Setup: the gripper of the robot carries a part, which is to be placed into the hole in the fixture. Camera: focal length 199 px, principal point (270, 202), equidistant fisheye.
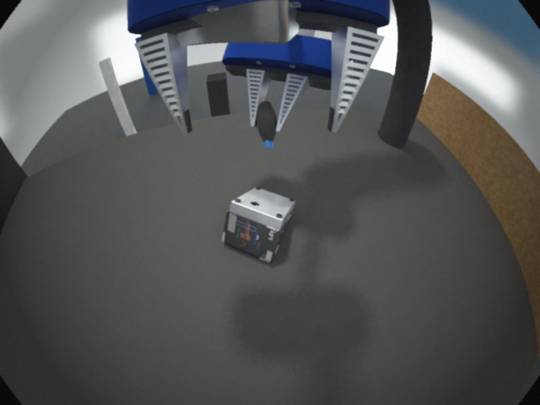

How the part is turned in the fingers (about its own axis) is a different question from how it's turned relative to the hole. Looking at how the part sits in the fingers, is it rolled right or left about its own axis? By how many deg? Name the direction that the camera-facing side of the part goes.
Can't tell exactly from this view: somewhere between 26° left and 27° right. I'd look again from closer, or from another side.
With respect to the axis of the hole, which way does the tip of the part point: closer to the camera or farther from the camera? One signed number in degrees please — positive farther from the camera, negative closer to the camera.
-8
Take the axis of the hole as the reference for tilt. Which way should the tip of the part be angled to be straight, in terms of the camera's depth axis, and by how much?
Away from the camera, 8°
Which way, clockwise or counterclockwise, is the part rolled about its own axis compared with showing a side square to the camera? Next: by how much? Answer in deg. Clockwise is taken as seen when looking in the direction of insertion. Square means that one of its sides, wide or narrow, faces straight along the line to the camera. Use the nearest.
Unclear from this view: probably between 34° clockwise and 19° counterclockwise. I'd look again from closer, or from another side.
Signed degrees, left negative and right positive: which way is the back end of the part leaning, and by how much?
-18°
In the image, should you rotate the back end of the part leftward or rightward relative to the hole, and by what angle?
Rightward, 18°
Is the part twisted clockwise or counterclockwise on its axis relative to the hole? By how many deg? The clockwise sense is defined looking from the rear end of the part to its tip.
Hard to tell from this view: probably between 38° clockwise and 15° counterclockwise. I'd look again from closer, or from another side.
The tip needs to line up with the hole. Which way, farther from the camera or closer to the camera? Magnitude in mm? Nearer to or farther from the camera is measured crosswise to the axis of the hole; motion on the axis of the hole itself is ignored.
Unclear from this view: probably between 1.0 mm closer and 12.0 mm farther. I'd look again from closer, or from another side.
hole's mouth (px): (254, 203)
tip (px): (268, 147)
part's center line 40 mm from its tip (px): (266, 110)
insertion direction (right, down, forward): [-0.24, 0.90, 0.36]
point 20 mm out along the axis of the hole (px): (258, 187)
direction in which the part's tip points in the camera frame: [0.06, 0.97, 0.23]
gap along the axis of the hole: 64.7 mm
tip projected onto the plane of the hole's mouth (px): (254, 203)
